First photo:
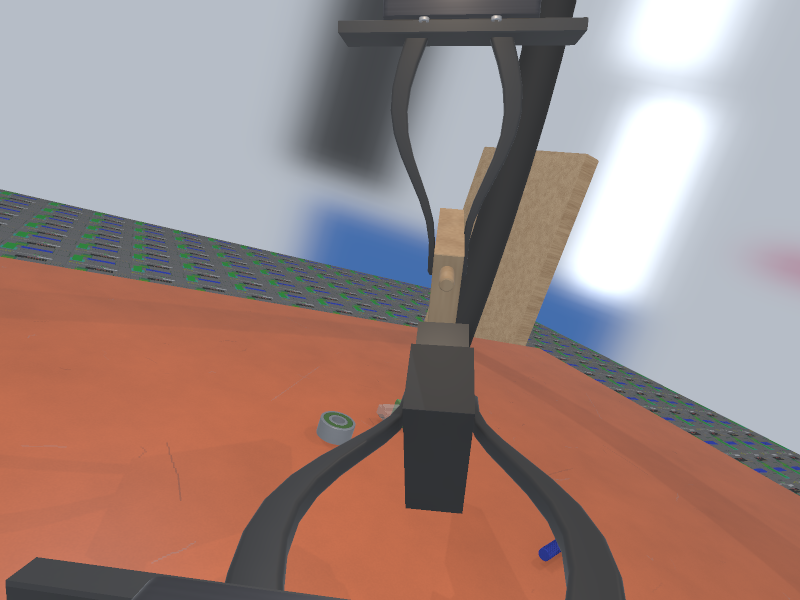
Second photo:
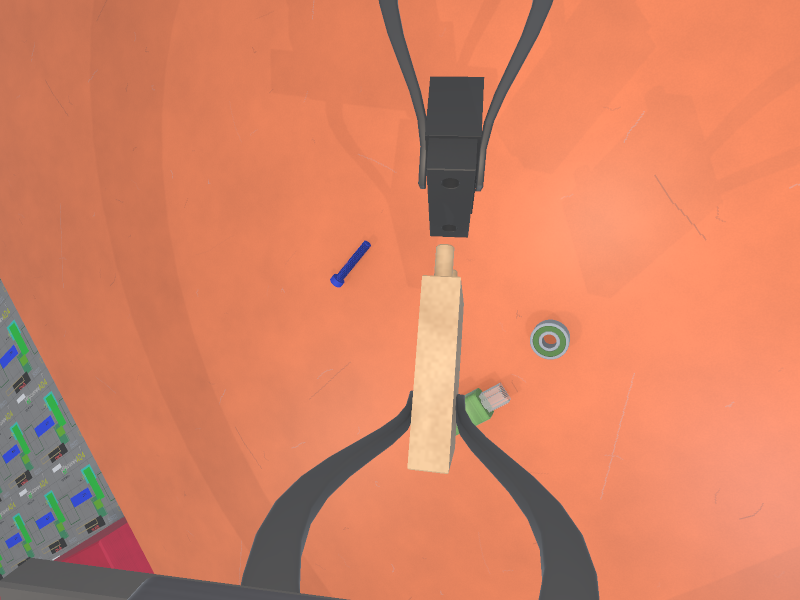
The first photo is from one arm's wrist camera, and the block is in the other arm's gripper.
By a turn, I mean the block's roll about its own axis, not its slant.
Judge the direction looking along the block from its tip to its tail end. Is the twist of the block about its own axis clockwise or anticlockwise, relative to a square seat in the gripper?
Clockwise

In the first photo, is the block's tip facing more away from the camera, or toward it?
Toward
